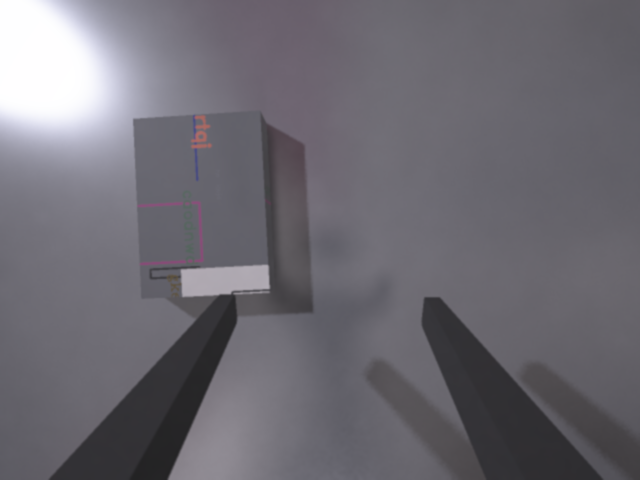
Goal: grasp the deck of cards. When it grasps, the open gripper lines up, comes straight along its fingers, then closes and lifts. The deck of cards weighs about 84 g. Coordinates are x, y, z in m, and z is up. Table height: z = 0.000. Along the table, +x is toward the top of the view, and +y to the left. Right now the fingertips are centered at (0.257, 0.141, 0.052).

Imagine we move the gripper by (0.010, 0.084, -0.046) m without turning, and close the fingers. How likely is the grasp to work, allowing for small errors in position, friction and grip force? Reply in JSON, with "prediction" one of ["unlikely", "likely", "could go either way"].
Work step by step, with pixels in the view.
Open fingertips: (103, 272) and (239, 274)
Their height above the table: 0.006 m
Way in: a finger hits the deck of cards at (233, 293).
Answer: {"prediction": "unlikely"}

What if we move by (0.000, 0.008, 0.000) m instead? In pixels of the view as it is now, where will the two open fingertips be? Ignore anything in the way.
(216, 307) and (401, 309)

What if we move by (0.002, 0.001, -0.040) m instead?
(255, 289) and (399, 291)
